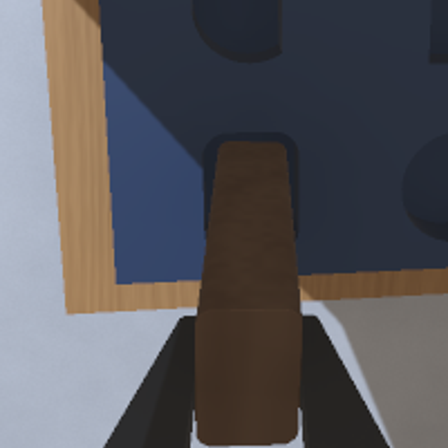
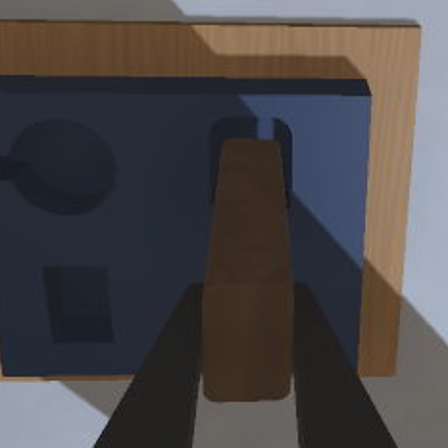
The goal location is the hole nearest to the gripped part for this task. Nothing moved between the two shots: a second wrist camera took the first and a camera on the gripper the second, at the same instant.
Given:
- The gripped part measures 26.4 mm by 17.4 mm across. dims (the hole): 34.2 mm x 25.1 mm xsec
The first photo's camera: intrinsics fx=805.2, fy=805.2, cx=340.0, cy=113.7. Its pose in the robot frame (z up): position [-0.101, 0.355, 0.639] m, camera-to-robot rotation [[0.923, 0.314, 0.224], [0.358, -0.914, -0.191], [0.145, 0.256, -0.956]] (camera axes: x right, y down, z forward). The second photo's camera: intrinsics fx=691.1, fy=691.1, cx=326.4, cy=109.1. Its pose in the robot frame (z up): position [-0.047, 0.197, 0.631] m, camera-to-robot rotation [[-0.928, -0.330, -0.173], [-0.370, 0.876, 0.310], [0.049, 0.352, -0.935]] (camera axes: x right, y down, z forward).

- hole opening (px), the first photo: x=251, y=194
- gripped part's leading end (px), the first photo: x=251, y=189
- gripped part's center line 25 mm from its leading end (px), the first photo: x=251, y=232
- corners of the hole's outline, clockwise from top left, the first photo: x=201, y=133, x=299, y=131, x=298, y=252, x=205, y=256
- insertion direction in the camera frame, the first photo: [-0.14, -0.26, 0.96]
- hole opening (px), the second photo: x=250, y=168
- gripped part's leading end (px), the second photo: x=250, y=179
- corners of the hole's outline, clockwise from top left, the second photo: x=207, y=116, x=292, y=117, x=291, y=218, x=211, y=218
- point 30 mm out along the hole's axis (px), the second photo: x=244, y=217
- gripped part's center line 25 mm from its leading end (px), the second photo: x=249, y=216
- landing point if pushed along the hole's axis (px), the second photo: x=251, y=175
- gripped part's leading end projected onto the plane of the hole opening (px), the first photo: x=251, y=186

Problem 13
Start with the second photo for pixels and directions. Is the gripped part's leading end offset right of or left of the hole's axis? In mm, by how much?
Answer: 0.3 mm right

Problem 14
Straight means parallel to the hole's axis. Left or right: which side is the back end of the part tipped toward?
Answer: Right

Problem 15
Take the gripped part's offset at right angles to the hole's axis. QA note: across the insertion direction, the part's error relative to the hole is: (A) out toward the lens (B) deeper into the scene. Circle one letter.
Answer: B

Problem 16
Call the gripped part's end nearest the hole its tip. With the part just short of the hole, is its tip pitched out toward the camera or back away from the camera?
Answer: Back away from the camera

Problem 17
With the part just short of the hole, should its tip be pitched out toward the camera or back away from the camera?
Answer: Out toward the camera
